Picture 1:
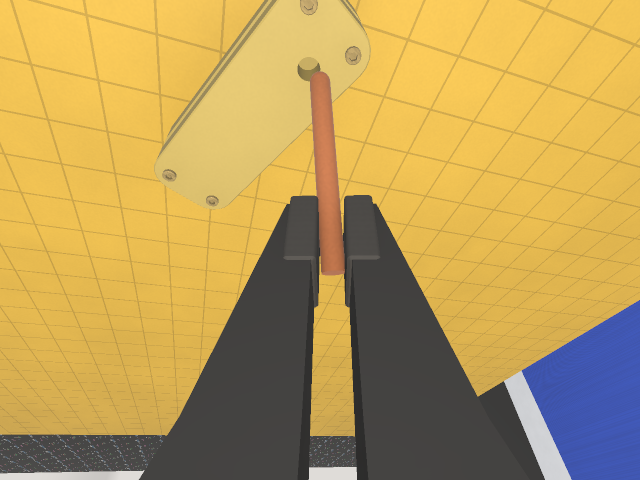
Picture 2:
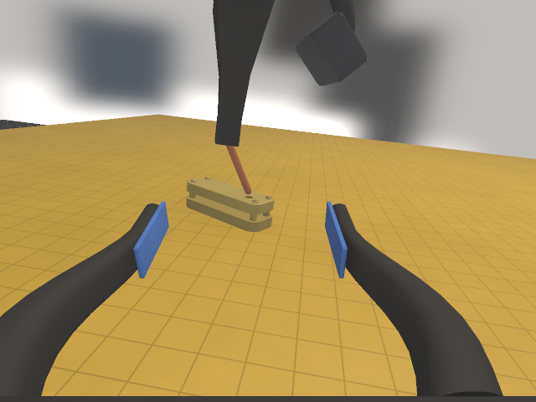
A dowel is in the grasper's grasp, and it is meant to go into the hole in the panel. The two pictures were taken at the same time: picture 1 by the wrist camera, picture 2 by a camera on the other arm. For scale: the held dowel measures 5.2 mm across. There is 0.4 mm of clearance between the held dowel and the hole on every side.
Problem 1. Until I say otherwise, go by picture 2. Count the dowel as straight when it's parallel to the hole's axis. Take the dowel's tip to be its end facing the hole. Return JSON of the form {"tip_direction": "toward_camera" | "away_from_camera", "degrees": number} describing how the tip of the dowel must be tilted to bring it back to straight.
{"tip_direction": "toward_camera", "degrees": 4}
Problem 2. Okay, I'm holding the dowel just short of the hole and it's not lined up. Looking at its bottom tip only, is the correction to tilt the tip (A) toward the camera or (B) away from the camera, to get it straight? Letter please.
A
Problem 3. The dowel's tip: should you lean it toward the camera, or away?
toward
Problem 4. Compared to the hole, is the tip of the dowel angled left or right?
Right.
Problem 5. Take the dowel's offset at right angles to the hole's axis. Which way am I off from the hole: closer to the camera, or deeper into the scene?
Closer to the camera.
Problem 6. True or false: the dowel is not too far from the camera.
True
